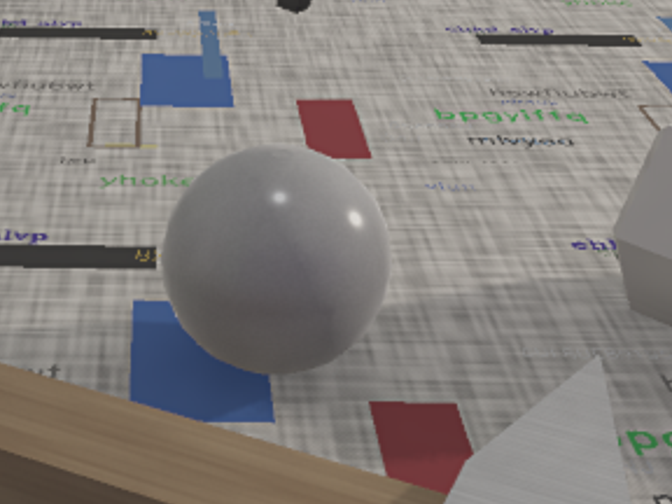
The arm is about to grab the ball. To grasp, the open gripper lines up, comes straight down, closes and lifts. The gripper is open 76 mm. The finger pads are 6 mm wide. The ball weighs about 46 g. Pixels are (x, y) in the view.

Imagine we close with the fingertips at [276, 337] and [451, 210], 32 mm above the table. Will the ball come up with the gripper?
No.
